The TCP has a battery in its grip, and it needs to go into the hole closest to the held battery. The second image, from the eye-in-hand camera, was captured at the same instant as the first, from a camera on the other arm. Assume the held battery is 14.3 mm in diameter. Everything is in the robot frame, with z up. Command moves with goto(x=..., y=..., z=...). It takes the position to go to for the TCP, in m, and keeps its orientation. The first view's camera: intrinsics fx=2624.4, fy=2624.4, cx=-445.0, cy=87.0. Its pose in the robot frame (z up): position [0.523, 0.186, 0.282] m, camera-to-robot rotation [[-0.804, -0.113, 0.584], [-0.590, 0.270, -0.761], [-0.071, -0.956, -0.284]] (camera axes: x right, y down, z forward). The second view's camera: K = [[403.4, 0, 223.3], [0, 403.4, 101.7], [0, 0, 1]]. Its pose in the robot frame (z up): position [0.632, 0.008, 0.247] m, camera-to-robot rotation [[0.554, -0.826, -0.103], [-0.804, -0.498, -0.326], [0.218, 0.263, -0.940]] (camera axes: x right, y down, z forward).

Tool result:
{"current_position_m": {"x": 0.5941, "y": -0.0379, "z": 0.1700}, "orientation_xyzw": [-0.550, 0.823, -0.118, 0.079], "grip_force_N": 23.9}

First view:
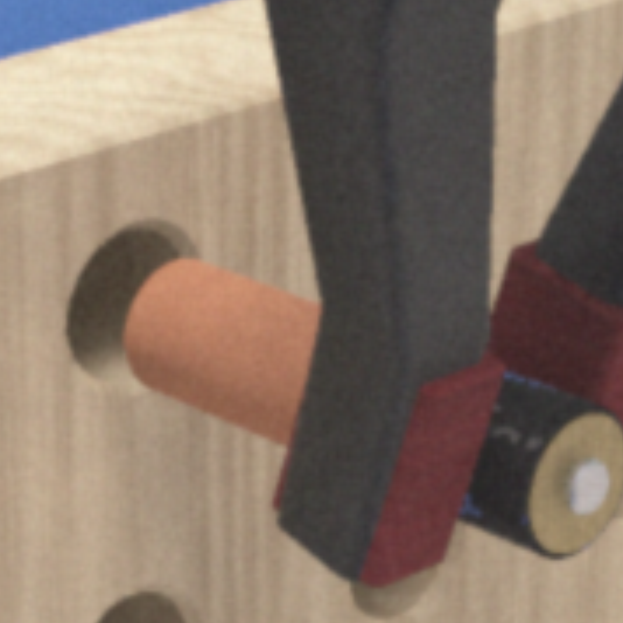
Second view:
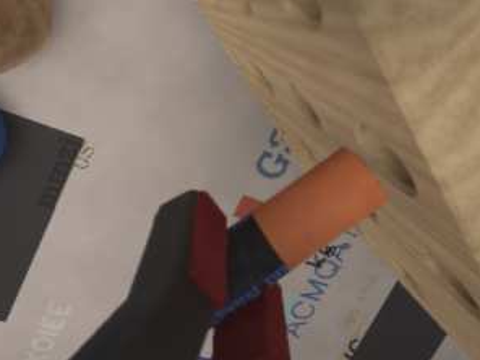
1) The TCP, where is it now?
{"x": 0.5941, "y": -0.0379, "z": 0.1700}
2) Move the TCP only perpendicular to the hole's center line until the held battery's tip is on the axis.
goto(x=0.5944, y=-0.0373, z=0.1704)
